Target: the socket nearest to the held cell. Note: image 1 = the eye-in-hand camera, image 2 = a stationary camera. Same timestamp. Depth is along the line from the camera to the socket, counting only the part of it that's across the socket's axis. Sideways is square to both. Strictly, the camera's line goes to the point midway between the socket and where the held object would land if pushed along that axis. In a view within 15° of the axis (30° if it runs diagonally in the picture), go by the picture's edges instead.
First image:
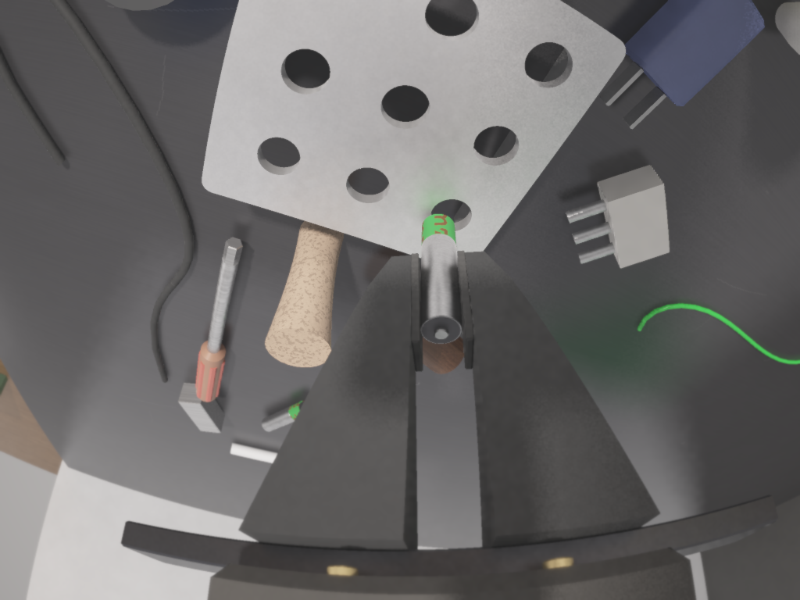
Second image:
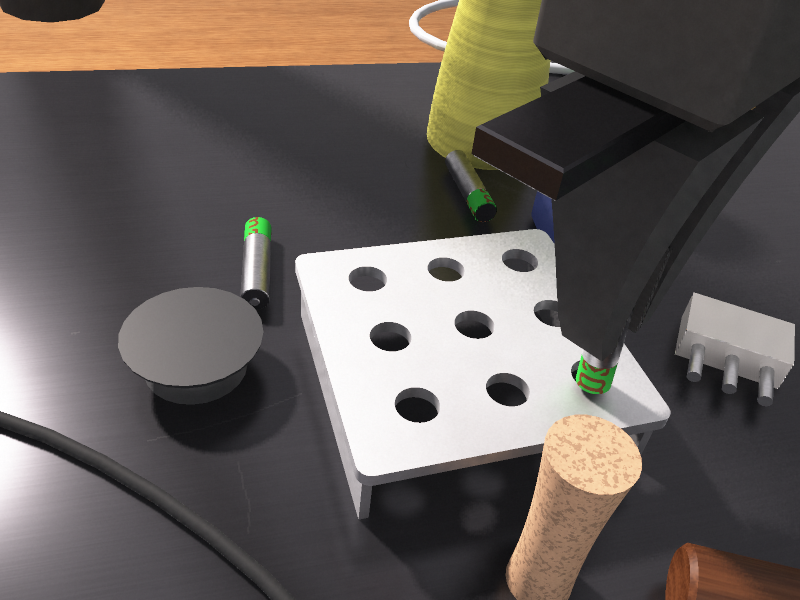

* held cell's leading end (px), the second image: (593, 382)
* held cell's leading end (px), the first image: (438, 226)
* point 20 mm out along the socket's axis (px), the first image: (455, 259)
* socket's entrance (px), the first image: (451, 215)
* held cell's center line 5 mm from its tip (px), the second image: (596, 370)
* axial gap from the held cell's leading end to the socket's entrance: 2.0 mm
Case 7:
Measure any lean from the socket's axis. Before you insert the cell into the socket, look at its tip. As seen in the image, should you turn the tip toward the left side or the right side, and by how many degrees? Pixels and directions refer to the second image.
The left side, 4 degrees
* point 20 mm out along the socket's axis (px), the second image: (610, 328)
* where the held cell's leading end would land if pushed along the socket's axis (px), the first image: (437, 222)
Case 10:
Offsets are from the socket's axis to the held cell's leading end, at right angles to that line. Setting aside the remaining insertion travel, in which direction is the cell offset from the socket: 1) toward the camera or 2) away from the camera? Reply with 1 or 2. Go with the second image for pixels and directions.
1
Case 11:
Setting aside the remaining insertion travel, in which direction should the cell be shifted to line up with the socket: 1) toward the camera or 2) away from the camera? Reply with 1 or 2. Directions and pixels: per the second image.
2
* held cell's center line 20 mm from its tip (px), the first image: (439, 267)
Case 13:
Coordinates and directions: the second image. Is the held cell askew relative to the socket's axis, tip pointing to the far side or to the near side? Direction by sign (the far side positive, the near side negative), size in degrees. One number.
0
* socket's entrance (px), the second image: (592, 374)
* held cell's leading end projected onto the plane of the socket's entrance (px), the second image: (591, 386)
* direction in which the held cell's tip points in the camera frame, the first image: [0.05, -0.71, 0.71]
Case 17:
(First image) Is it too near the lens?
No
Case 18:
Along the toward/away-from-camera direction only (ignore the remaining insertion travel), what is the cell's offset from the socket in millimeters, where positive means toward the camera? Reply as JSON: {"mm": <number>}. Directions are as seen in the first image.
{"mm": -2.4}
